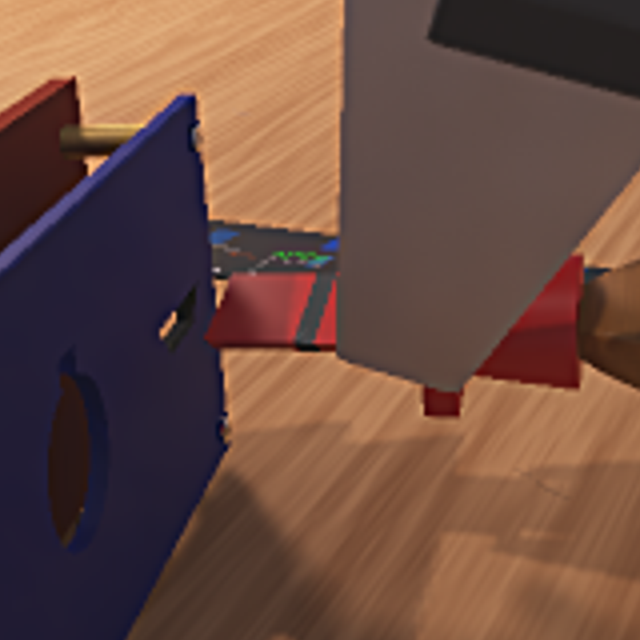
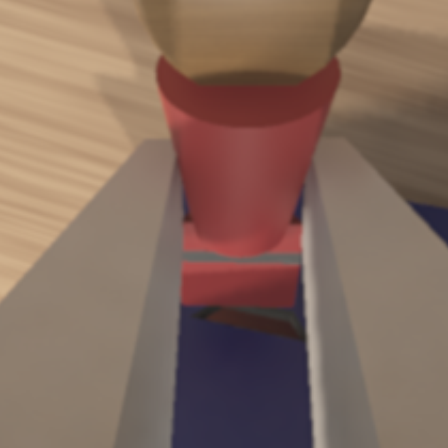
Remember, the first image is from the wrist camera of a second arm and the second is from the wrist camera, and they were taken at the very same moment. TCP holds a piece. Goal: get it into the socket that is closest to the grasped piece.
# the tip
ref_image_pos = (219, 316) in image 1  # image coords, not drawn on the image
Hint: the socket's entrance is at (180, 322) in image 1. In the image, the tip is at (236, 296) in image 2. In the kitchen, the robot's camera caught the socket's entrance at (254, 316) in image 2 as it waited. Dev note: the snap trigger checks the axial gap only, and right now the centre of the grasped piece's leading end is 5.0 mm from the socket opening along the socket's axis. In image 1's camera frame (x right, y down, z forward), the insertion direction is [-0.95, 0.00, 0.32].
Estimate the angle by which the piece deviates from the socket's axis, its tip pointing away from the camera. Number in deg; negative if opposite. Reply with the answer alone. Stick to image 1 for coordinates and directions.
1
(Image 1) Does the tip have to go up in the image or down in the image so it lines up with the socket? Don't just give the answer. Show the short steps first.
Tip at (219, 316), socket at (180, 322)
Gap along the axis ≈ 5.0 mm
Pushed straight in, it lands at (186, 316)
Its miss has a component of 6.0 px up in the image
Scale that way ≈ 6.92 px/mm
Offset = 6.0 / 6.92 = 0.9 mm
Final answer: down
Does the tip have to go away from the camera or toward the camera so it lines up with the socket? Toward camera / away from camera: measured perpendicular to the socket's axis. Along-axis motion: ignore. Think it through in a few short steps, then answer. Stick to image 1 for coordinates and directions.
Image 1: tip at (219, 316), socket at (180, 322)
Image 2: tip at (236, 296), socket at (254, 316)
Let g be the gap along the axis, d the offset away from image 1's camera, and s the offset downward in image 1
s ≈ -0.9 mm
In image 1 it looks 5.6 mm out along the axis: 0.96 g + 0.28 d = 5.6
In image 2 it looks -2.9 mm across the axis (right is positive): -0.85 d + 0.53 s = -2.9
Solving: g = 5.0 mm, d = 2.9 mm
Final answer: toward
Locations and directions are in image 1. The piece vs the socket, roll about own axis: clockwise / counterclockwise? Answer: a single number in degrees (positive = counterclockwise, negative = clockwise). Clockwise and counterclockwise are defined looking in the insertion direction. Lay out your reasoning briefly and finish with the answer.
Across its tip, its midline runs from (217, 306) to (221, 326)
Matched to the socket, that would run from (218, 305) to (220, 328)
So it's rolled about 13° counterclockwise
Final answer: 13
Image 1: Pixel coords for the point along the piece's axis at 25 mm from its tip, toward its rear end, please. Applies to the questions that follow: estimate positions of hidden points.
(393, 318)
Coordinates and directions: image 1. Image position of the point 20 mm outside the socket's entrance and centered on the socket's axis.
(318, 323)
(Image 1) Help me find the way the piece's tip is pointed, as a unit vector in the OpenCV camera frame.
[-0.94, -0.01, 0.34]
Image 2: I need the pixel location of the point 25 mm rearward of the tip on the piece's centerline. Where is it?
(241, 202)
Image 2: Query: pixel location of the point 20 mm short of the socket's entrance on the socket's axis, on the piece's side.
(256, 248)
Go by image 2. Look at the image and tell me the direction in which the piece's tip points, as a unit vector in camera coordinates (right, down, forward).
[0.08, 0.58, 0.81]
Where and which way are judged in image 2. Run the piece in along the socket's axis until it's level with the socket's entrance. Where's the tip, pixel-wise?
(236, 311)
